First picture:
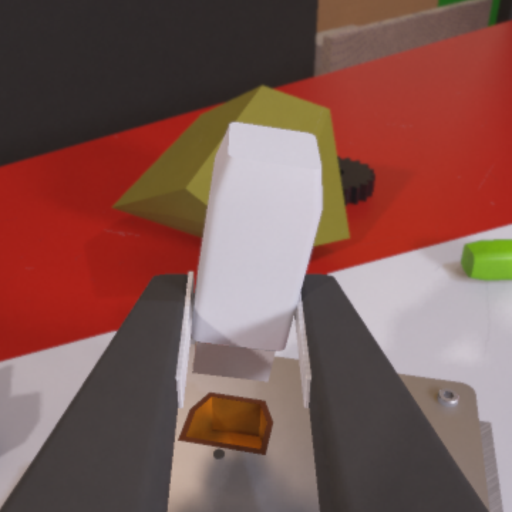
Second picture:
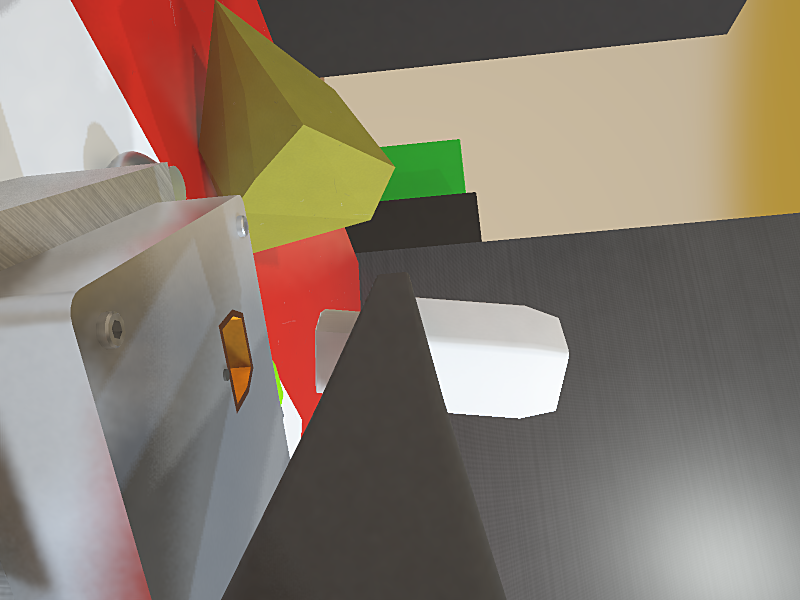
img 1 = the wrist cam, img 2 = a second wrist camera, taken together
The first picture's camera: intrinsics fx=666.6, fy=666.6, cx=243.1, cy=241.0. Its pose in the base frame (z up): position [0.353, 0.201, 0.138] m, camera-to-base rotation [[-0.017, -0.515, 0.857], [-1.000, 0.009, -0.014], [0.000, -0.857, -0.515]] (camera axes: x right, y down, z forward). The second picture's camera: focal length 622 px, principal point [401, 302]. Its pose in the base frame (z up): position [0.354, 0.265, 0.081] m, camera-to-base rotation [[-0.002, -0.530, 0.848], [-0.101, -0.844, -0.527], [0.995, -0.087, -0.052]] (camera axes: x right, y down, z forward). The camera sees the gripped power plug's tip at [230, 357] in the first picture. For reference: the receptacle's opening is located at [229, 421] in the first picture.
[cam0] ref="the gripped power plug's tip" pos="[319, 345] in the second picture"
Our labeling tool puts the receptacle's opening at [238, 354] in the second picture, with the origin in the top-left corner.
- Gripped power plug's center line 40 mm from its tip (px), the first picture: [271, 155]
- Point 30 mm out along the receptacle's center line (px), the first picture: [227, 288]
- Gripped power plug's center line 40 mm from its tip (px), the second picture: [546, 363]
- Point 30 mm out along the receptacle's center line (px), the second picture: [408, 340]
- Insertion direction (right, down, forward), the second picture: [-0.99, 0.09, 0.05]
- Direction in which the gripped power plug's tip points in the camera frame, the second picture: [-1.00, -0.08, 0.01]
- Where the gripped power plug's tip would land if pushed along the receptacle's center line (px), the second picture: [240, 352]
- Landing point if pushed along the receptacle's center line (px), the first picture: [231, 416]
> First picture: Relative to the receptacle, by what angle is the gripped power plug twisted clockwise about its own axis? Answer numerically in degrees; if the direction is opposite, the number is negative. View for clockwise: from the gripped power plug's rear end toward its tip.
-12
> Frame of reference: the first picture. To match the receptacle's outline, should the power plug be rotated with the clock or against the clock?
with
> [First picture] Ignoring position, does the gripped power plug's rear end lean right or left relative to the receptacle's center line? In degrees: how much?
Right, 9 deg
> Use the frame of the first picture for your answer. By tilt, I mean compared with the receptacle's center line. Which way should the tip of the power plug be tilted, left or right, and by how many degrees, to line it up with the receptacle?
Right, 9 degrees
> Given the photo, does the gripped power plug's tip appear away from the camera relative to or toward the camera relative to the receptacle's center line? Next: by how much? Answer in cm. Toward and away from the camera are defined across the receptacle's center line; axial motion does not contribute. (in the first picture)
Away, 0.12 cm
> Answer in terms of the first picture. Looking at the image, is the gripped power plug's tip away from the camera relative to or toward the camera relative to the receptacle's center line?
Away
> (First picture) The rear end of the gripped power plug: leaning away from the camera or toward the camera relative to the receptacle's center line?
Toward
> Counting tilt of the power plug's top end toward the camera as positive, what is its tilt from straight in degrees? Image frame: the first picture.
3°
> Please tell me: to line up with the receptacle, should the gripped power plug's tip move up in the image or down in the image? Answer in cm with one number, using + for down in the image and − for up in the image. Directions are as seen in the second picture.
0.04
